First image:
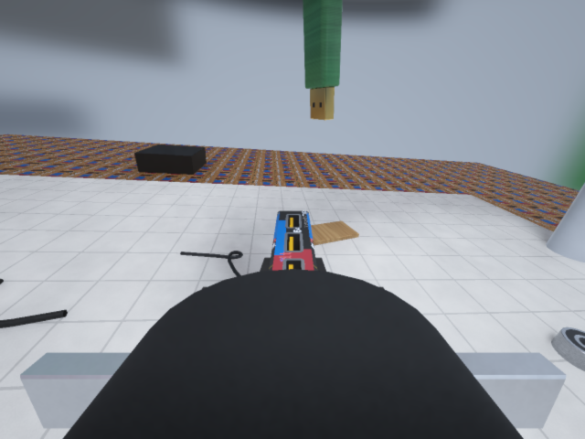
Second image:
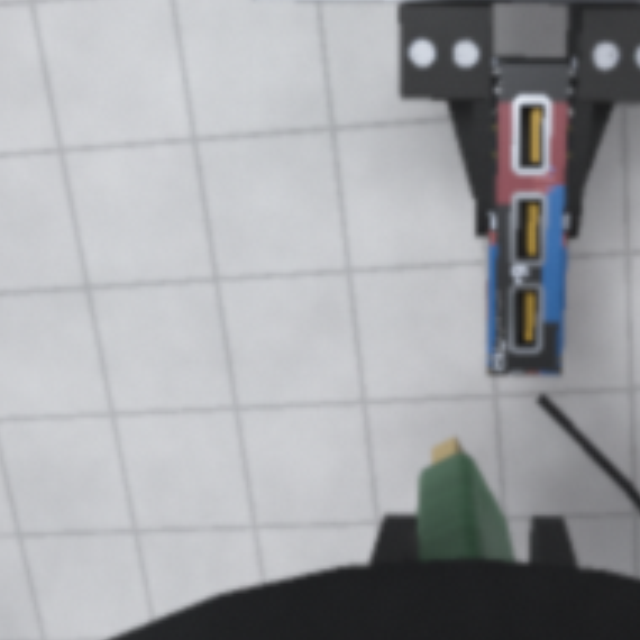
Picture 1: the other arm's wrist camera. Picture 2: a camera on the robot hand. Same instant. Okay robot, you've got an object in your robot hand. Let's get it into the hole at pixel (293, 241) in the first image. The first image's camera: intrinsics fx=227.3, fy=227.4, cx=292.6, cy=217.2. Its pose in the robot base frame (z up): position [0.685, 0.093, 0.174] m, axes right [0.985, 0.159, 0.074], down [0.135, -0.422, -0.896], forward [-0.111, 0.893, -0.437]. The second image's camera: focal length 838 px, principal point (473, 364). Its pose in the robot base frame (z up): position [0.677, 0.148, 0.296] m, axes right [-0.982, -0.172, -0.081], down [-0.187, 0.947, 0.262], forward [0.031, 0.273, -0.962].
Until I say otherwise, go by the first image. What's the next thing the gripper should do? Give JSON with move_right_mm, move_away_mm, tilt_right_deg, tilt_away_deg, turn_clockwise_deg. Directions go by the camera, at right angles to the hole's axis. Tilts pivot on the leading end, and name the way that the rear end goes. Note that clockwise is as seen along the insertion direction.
{"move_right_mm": -9.9, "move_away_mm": -35.2, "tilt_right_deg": 3, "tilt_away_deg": 2, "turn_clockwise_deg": 27}
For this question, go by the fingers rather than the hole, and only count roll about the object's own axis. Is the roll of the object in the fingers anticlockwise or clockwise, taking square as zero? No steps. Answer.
anticlockwise
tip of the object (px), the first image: (321, 119)
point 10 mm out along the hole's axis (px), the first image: (293, 217)
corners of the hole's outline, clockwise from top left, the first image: (287, 233), (299, 233), (300, 250), (286, 250)
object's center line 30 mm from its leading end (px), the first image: (321, 32)
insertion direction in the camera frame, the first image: [0.00, 0.90, 0.43]
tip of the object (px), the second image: (460, 472)
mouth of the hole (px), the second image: (528, 229)
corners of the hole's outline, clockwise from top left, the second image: (517, 197), (542, 198), (539, 261), (515, 260)
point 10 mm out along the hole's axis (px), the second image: (531, 236)
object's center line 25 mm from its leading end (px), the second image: (466, 540)
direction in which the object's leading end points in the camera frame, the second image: [-0.05, -0.24, 0.97]
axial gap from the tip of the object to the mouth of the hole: 41.5 mm
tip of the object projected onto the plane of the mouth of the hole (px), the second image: (464, 394)
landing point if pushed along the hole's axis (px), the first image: (317, 206)
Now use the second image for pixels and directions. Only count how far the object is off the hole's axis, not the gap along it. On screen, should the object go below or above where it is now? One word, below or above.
above
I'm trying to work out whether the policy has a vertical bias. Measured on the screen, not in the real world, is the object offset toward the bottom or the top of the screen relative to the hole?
Bottom
